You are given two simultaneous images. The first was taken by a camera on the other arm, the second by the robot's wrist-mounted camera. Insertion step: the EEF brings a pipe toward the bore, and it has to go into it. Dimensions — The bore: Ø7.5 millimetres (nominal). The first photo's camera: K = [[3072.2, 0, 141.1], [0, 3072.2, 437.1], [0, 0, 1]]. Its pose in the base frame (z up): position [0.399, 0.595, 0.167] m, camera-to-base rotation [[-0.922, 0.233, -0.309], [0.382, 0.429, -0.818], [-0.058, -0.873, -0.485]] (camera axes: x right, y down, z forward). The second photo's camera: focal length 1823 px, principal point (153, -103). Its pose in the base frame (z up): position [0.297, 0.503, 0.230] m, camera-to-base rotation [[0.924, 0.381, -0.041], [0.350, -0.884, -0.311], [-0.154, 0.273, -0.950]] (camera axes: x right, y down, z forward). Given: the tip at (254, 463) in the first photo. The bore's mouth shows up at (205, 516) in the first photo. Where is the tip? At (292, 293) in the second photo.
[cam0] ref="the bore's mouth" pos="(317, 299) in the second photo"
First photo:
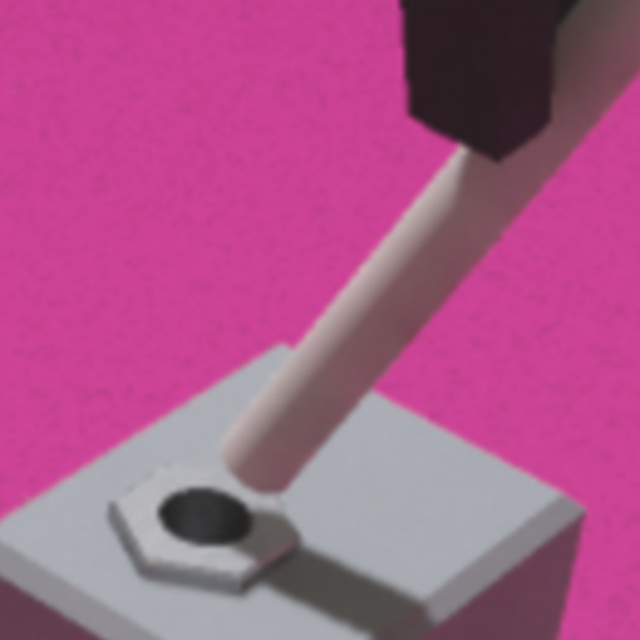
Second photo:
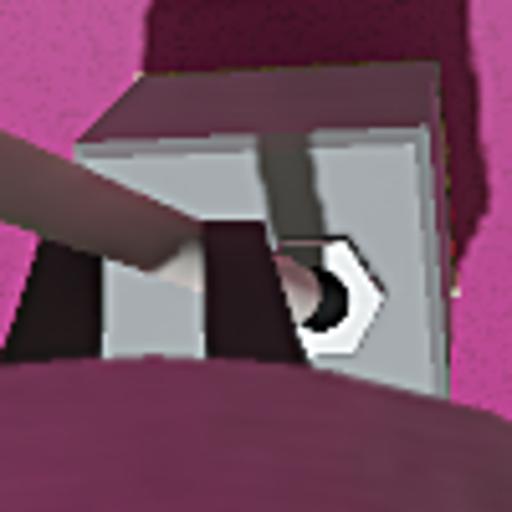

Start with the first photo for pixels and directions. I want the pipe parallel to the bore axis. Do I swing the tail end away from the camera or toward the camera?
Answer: away
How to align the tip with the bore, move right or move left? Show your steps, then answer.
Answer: Tip at (254, 463), bore at (205, 516)
Gap along the axis ≈ 5.4 mm
Pushed straight in, it lands at (247, 520)
Its miss has a component of 41.3 px right
Scale that way ≈ 13.07 px/mm
Offset = 41.3 / 13.07 = 3.2 mm
=> left
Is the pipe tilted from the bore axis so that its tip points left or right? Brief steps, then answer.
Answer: Tip at (254, 463)
30 mm back along its center line: (476, 197)
If it were straight, that would be at (302, 119)
The difference has a component of 182.4 px right
At about 14.37 px/mm, that's 182.4 / 14.37 = 12.7 mm
Its tail end leans asin(12.7 / 30) = 25° that way, so its tip points left
=> left
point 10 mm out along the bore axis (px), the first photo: (219, 411)
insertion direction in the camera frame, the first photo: [-0.09, 0.80, 0.59]
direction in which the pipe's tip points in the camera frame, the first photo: [-0.49, 0.62, 0.61]
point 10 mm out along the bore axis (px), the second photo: (309, 328)
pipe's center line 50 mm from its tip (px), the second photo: (121, 224)
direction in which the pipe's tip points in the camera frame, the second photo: [0.35, 0.31, 0.88]
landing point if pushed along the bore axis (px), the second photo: (297, 278)
